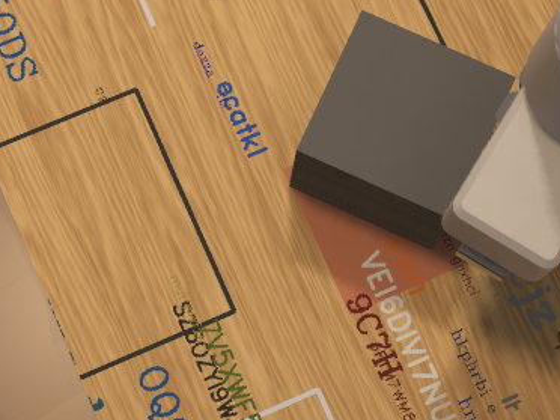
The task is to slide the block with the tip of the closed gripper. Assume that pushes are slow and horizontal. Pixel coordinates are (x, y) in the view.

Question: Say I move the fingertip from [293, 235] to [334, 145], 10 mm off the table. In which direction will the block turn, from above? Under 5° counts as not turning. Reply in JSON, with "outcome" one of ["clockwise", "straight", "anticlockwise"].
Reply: {"outcome": "clockwise"}
